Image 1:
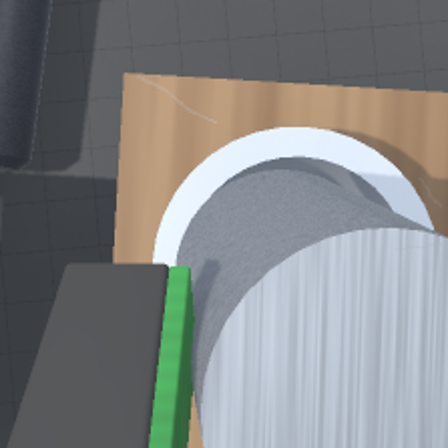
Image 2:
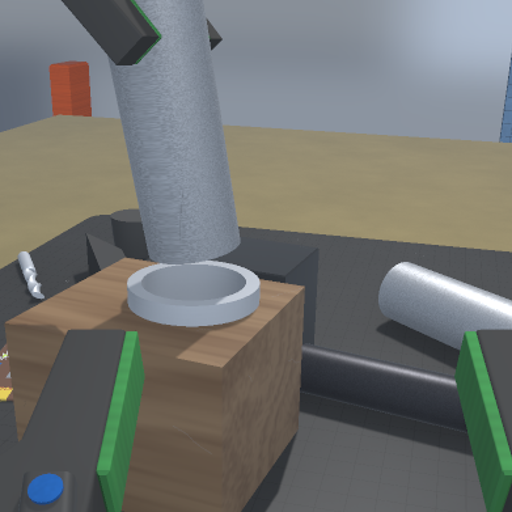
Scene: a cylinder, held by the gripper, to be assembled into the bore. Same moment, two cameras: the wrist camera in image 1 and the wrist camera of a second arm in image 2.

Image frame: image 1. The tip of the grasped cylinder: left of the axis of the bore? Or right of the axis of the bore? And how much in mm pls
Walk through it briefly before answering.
Tip at (281, 275), bore at (297, 270)
Gap along the axis ≈ 10.7 mm
Pushed straight in, it lands at (278, 275)
Its miss has a component of 18.1 px left
Scale that way ≈ 6.7 px/mm
Offset = 18.1 / 6.7 = 2.7 mm
Answer: 2.7 mm left
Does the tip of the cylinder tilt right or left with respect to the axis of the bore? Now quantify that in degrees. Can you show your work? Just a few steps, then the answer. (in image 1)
Tip at (281, 275)
50 mm back along its center line: (330, 339)
If it were straight, that would be at (294, 273)
The difference has a component of 35.6 px right
At about 9.55 px/mm, that's 35.6 / 9.55 = 3.7 mm
Its rear end leans asin(3.7 / 50) = 4° that way, so its tip points left
Answer: 4 degrees left
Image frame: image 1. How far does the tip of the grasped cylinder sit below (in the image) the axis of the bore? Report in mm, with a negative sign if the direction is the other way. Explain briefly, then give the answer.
Tip at (281, 275), bore at (297, 270)
Gap along the axis ≈ 10.7 mm
Pushed straight in, it lands at (278, 275)
Its miss has a component of 5.2 px down in the image
Scale that way ≈ 6.73 px/mm
Offset = 5.2 / 6.73 = 0.8 mm
Answer: 0.8
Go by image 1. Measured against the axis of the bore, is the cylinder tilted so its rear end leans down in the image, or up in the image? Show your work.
Tip at (281, 275)
50 mm back along its center line: (330, 339)
If it were straight, that would be at (294, 273)
The difference has a component of 66.6 px down in the image
At about 9.62 px/mm, that's 66.6 / 9.62 = 6.9 mm
Its rear end leans asin(6.9 / 50) = 8° that way, so its tip points up in the image
Answer: down
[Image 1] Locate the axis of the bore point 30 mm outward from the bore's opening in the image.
(306, 268)
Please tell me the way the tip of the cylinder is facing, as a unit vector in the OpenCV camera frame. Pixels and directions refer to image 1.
[-0.13, -0.11, 0.99]
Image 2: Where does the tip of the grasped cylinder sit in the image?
(194, 247)
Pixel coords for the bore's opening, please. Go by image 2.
(194, 281)
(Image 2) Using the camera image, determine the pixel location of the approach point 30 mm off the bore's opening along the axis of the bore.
(192, 190)
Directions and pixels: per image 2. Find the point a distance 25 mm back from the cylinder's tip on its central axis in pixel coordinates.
(181, 171)
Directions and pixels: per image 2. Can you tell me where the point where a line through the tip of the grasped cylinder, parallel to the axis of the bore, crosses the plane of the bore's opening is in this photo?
(195, 278)
